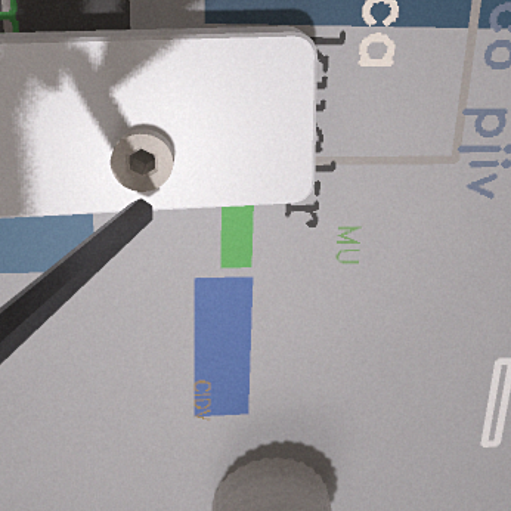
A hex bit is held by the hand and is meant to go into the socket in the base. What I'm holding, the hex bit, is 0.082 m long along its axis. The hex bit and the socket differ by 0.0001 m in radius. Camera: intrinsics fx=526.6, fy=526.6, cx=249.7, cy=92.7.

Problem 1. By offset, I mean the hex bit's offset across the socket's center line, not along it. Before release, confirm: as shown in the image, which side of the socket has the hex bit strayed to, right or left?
Right
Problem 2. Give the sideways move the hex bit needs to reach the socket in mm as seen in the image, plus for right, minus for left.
-3.4 mm
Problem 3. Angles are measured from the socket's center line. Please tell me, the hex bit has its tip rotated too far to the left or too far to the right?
Too far to the right.
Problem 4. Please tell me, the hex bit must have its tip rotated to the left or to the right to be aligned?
To the left.
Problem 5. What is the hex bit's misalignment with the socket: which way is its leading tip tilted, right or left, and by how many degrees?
Right, 20 degrees
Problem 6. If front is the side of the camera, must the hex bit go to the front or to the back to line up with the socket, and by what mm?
To the front, 11.7 mm.
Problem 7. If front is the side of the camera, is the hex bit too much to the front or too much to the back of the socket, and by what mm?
Too much to the back, 11.7 mm.
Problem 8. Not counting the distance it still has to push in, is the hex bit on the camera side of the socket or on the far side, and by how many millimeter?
On the far side, 11.7 mm.
